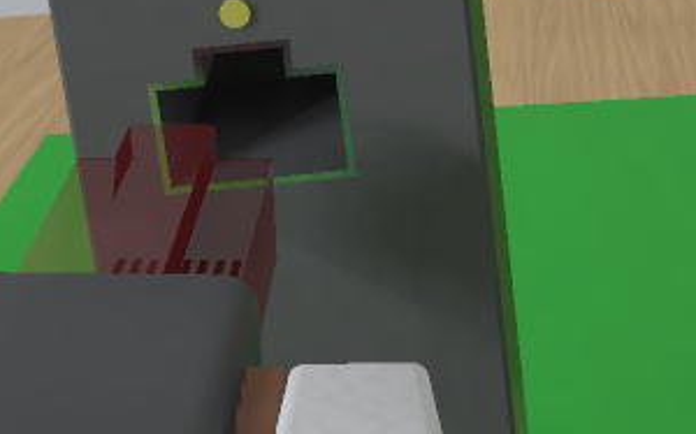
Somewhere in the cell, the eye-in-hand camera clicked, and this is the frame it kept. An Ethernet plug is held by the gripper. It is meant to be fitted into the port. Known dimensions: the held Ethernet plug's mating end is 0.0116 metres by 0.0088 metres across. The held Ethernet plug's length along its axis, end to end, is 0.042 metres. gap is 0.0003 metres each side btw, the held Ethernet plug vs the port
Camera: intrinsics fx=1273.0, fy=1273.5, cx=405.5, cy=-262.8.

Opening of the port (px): [252, 130]
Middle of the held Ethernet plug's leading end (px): [178, 206]
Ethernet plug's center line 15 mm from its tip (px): [112, 386]
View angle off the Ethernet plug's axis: 35°
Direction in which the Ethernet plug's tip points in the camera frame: [0.04, -0.22, 0.97]
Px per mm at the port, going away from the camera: 13.7
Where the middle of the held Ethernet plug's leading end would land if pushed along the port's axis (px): [205, 122]
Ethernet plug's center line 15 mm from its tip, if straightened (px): [123, 378]
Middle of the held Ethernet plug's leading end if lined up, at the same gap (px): [232, 214]
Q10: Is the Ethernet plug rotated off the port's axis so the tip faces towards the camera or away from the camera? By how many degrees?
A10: Towards, 2°
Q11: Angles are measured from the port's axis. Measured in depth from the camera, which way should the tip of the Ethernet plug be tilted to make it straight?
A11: Away from the camera
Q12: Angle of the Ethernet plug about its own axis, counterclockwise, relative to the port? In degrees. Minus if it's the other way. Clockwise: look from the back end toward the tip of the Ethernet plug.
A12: -6
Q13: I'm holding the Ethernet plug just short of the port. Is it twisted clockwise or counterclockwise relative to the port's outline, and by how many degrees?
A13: Clockwise, 6 degrees.
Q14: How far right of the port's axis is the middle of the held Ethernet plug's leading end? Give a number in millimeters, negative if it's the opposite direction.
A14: -3.2
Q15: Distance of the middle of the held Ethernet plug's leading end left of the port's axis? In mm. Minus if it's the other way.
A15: 3.2
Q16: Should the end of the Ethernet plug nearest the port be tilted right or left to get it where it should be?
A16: left
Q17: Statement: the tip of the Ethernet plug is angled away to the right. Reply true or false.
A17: true
